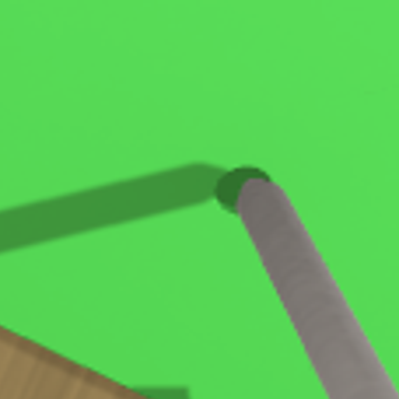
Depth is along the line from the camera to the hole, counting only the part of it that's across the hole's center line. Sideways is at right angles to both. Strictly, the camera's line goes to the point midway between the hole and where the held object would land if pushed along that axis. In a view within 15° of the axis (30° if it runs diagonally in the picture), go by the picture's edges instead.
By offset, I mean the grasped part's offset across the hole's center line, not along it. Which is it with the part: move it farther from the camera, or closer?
Move it farther from the camera, 2 mm.

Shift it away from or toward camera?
Away

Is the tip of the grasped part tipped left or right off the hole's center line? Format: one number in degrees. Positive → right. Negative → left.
0

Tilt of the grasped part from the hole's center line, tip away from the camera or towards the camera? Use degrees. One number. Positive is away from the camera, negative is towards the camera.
0

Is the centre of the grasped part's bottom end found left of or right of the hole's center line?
Right

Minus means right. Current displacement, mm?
-1 mm

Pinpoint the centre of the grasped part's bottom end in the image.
[253, 188]

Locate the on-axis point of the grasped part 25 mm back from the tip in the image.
[341, 355]

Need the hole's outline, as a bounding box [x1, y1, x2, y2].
[215, 167, 271, 215]

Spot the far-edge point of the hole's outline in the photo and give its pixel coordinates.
[254, 212]

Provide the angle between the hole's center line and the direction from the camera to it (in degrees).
34°

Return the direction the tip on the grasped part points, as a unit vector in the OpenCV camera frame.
[0.00, -0.47, 0.88]

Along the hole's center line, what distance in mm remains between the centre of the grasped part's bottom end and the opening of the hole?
3 mm

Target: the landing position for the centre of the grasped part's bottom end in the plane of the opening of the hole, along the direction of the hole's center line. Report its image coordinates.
[245, 171]

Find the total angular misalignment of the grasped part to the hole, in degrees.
0°

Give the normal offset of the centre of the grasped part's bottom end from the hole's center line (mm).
2 mm
